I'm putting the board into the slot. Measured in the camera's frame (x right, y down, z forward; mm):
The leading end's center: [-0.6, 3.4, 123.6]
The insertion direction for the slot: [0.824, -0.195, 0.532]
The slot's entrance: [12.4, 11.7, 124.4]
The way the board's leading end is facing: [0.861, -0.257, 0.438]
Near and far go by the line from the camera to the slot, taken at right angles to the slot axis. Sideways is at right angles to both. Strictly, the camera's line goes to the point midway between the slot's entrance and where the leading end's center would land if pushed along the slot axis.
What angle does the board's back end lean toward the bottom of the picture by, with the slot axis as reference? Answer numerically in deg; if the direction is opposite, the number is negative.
2

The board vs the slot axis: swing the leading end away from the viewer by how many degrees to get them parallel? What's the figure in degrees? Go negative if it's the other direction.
6

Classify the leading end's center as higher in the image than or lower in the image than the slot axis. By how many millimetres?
higher, 11.5 mm

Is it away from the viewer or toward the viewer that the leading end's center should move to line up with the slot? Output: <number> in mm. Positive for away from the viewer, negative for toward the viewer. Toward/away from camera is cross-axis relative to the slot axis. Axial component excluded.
-4.1
